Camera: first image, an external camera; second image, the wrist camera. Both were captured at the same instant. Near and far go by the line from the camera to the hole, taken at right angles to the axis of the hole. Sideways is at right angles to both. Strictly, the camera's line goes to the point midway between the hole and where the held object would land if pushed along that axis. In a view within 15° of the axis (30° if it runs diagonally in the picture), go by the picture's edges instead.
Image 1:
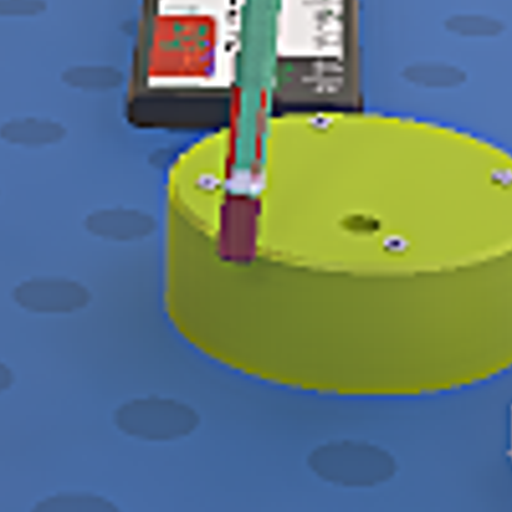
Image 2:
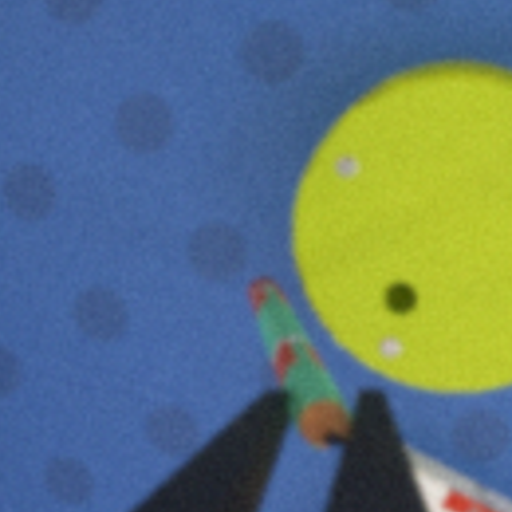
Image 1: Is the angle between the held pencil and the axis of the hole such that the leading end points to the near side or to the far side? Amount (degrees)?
near side, 18 degrees

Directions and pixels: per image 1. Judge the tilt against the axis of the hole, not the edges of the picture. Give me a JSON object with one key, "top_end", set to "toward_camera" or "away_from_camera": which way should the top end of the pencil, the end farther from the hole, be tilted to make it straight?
{"top_end": "toward_camera"}

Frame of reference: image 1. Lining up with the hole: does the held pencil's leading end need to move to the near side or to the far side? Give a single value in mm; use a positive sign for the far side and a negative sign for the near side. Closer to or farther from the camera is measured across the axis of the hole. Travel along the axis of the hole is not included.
21

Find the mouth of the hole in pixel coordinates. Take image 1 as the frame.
(360, 224)

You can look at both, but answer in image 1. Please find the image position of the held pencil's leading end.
(235, 260)

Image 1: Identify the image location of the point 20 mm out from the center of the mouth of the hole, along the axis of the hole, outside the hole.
(364, 128)

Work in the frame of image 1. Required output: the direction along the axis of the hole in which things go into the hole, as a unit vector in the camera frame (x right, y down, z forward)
[0.00, 0.96, 0.26]

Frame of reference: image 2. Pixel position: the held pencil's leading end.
(264, 291)

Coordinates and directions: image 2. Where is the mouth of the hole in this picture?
(400, 298)

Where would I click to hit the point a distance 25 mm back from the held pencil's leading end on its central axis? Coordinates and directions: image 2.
(271, 308)

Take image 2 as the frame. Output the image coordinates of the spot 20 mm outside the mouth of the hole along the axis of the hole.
(393, 328)

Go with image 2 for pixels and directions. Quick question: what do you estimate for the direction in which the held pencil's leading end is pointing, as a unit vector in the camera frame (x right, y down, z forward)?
[-0.25, -0.12, 0.96]

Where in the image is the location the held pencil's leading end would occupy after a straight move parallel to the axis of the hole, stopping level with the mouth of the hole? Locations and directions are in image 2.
(264, 290)

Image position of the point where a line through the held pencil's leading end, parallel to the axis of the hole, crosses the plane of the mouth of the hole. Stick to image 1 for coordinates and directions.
(235, 265)

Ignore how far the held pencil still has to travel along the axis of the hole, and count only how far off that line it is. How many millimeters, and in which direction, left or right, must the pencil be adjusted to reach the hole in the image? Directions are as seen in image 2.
30 mm, right

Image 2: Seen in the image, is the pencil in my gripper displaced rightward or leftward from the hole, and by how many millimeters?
Leftward, 30 mm
